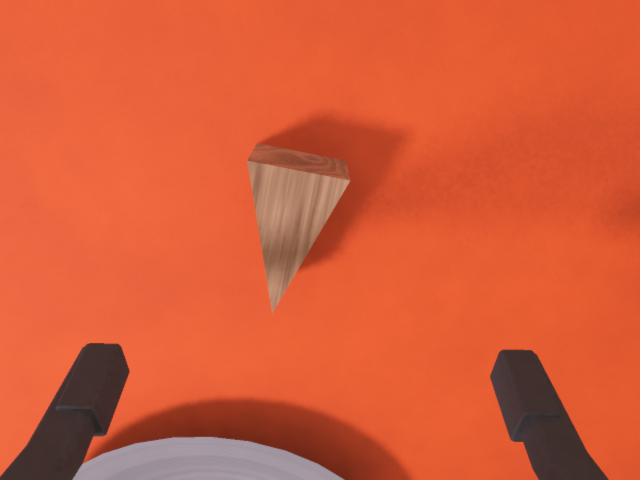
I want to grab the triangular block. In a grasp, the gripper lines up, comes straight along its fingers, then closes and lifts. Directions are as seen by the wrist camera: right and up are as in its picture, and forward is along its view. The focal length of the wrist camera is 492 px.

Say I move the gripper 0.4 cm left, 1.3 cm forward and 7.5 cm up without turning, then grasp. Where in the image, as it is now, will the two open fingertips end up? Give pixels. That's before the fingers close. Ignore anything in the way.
[129, 106] and [465, 113]

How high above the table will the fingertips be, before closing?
2.2 cm

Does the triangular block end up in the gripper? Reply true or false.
false

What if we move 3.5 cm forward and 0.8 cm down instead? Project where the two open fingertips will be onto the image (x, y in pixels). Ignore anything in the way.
[164, 358] and [459, 362]
